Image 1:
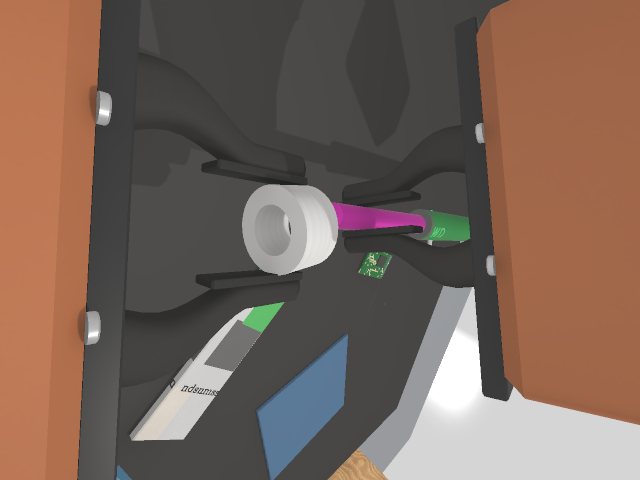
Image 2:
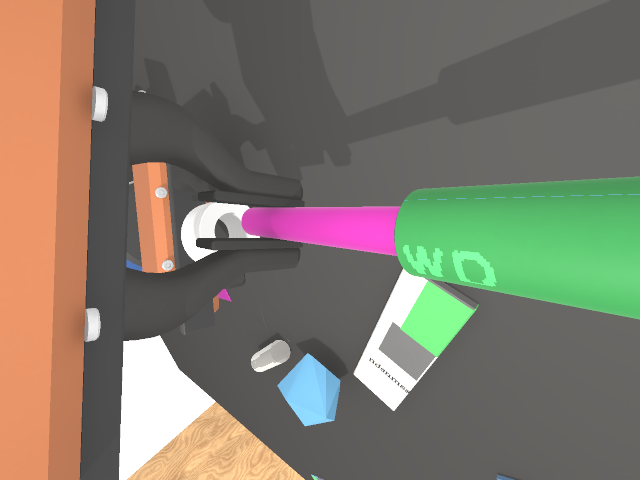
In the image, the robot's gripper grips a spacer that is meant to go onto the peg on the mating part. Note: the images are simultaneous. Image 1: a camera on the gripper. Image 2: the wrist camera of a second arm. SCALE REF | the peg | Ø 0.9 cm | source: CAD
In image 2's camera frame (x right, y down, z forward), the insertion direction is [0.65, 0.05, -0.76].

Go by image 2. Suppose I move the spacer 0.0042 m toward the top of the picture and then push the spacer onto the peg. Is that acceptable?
No. Tilt the spacer's back end 9.0 degrees toward the top of the picture and 7.5 degrees away from the viewer, pivoting on its leading end. Then make that move, and guide it straight on.
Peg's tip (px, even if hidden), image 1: (329, 215)
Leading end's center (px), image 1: (305, 225)
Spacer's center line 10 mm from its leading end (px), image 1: (282, 229)
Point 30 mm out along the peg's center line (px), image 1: (250, 207)
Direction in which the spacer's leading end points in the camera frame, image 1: [0.59, -0.10, 0.80]
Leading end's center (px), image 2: (232, 231)
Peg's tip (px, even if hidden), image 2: (251, 221)
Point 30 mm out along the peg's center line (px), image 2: (217, 219)
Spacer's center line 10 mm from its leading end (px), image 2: (218, 234)
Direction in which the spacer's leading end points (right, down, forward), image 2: [0.75, -0.09, -0.66]
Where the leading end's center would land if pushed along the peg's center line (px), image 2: (247, 233)
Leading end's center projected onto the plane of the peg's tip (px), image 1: (332, 227)
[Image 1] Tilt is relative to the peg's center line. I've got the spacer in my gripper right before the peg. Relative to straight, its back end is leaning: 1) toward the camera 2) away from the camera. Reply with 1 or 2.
1
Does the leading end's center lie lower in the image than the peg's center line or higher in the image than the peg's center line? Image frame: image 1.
Lower
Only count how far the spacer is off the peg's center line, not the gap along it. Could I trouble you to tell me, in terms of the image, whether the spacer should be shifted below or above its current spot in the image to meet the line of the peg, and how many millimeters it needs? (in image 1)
Above, 3.9 mm
